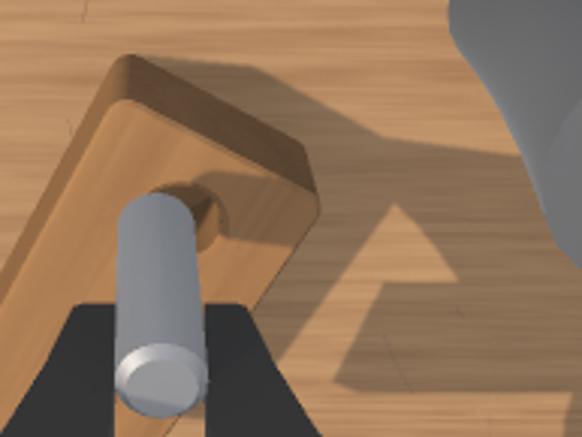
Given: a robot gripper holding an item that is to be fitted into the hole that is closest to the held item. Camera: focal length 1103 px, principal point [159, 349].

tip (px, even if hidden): [155, 223]
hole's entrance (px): [180, 225]
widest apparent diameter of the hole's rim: 81 px
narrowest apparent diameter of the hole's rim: 72 px
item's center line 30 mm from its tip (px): [161, 369]
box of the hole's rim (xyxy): [140, 189, 220, 261]
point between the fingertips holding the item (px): [159, 312]
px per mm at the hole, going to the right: 7.7
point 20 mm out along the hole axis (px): [183, 305]
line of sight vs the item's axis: 29.5°
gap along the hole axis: 0.0070 m
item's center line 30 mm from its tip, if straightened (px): [155, 359]
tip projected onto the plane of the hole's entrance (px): [155, 198]
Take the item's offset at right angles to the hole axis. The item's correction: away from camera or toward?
Away from the camera.
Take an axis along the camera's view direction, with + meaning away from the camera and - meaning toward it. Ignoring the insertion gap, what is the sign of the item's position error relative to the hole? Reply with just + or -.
-
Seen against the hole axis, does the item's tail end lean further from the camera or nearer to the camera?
further
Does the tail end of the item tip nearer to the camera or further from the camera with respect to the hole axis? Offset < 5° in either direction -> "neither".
neither
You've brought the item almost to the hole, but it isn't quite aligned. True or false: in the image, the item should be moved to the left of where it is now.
False
